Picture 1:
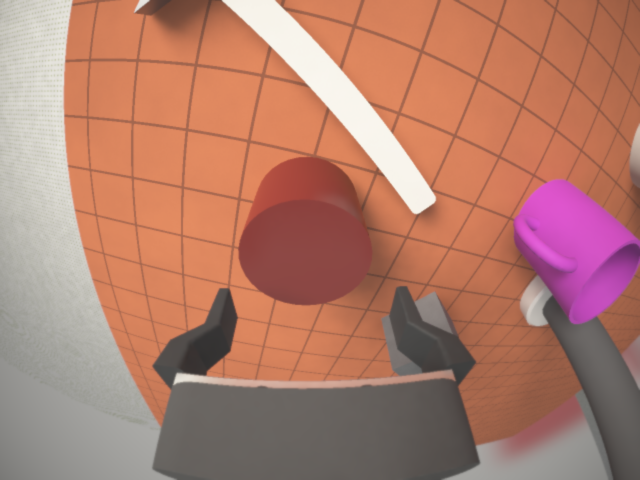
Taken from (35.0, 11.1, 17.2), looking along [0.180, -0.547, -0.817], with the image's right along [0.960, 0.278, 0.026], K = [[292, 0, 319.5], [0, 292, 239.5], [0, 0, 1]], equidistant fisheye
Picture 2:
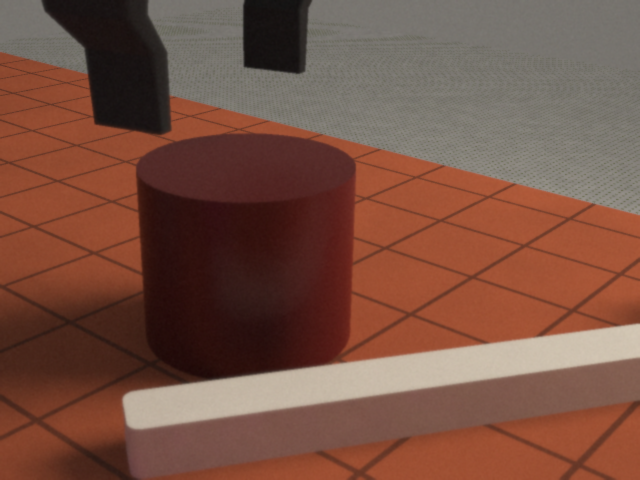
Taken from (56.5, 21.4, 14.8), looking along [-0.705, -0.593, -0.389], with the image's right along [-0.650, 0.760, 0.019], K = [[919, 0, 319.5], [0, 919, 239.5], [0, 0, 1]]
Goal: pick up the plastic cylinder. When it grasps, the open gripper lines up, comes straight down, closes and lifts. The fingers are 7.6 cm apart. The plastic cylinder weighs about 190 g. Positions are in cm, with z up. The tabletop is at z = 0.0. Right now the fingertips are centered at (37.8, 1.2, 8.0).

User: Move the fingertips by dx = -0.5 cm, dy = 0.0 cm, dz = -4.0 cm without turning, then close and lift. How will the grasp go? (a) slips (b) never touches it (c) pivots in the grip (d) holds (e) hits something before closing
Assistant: d
